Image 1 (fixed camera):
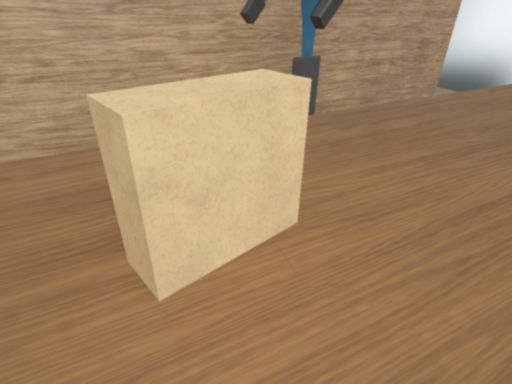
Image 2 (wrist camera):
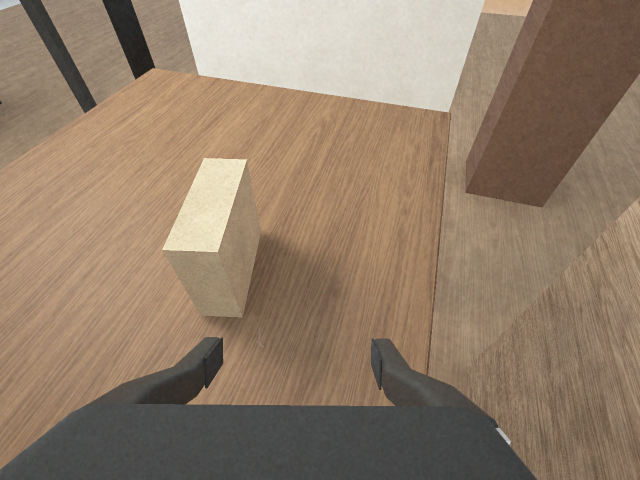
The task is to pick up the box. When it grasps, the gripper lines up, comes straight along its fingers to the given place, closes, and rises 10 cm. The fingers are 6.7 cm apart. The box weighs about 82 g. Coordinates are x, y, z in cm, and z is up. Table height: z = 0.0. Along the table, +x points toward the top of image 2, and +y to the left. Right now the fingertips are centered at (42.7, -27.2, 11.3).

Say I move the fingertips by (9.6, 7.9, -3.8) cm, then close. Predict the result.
It's held firmly, and lifts cleanly.

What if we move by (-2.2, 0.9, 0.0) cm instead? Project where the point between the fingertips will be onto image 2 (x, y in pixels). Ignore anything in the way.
(273, 403)

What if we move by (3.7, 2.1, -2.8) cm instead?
(266, 306)

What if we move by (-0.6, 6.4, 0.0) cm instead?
(150, 363)

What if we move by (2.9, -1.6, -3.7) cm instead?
(328, 327)
